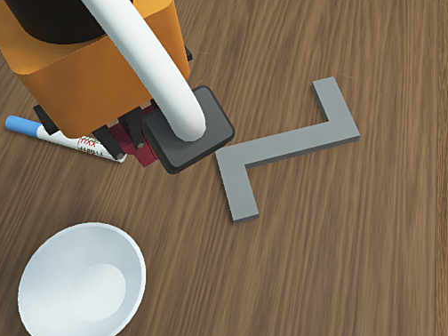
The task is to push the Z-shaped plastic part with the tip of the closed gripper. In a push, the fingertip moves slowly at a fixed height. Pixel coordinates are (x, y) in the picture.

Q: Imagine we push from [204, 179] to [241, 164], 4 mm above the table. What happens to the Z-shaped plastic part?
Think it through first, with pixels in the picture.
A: In the picture, it goes mostly right.
The center of mass is at [287, 145].
The push's line passes through the center of mass.
Pushing right, through the center of mass, slides it with almost no turn.
Answer: It slides along with almost no turn.
